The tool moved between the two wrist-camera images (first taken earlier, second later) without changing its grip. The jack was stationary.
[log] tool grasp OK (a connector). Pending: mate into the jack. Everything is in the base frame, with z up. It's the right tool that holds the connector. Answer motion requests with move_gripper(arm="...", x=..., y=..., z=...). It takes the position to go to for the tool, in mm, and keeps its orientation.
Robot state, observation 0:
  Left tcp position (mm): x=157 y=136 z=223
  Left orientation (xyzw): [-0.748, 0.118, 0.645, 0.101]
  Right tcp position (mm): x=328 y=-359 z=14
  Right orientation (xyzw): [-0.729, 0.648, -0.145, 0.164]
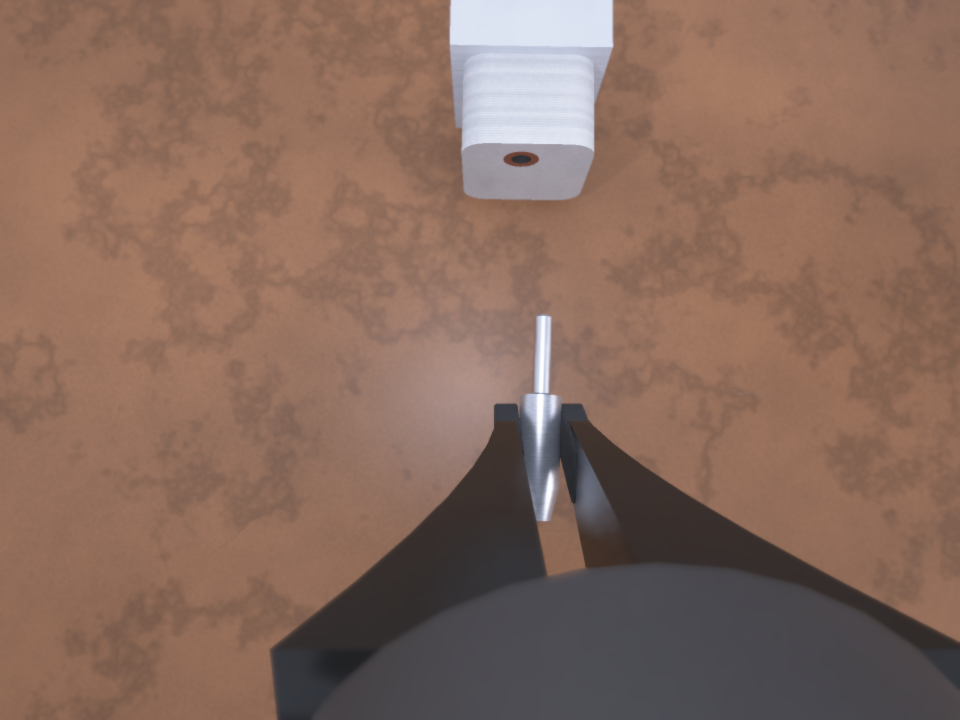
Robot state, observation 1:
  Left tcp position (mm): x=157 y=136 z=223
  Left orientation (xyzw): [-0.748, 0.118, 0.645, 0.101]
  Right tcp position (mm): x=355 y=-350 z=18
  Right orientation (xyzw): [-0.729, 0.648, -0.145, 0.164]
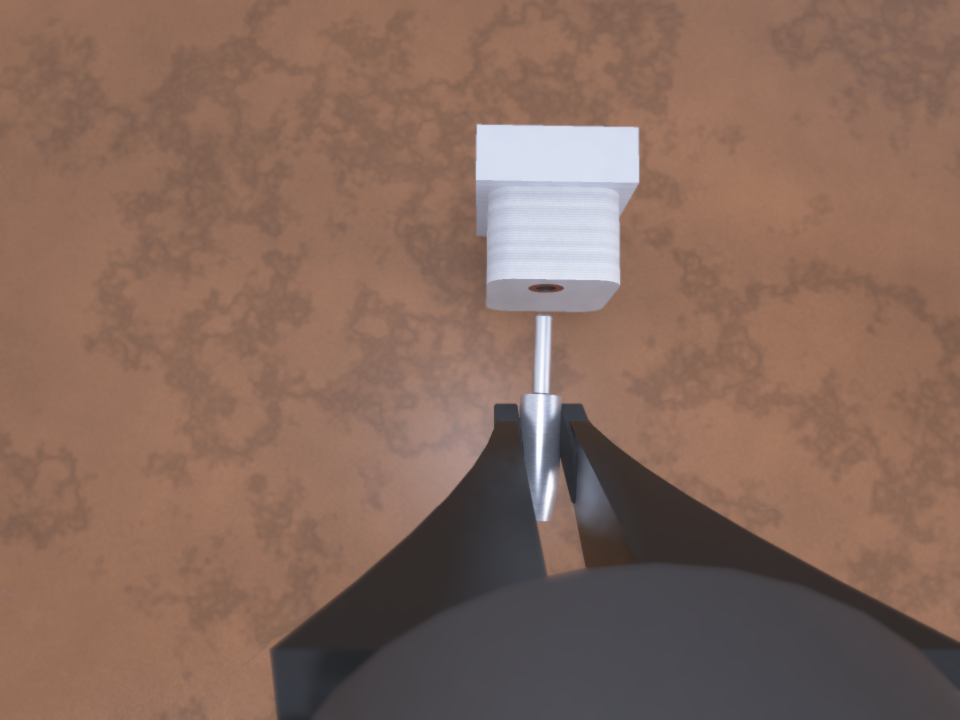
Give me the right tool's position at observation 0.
x=328 y=-359 z=14
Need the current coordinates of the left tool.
x=157 y=136 z=223
